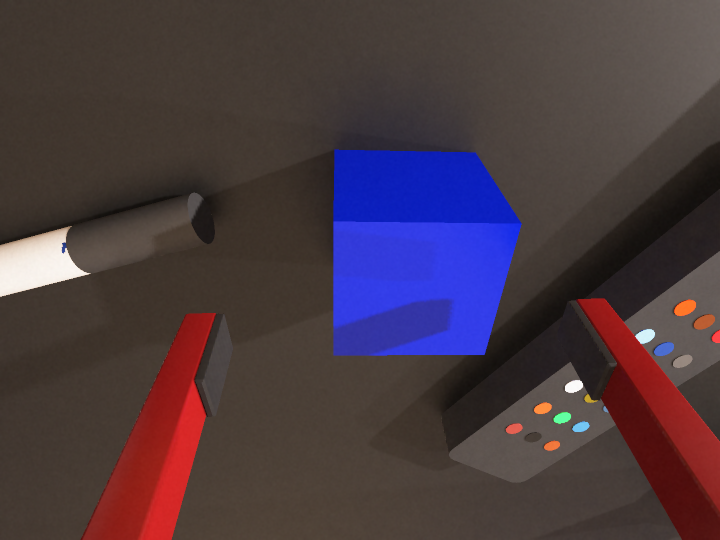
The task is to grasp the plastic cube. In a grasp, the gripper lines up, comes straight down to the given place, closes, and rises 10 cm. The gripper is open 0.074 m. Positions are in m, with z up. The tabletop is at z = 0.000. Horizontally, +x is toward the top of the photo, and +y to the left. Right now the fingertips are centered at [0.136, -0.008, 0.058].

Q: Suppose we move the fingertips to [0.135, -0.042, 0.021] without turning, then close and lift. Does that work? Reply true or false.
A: false
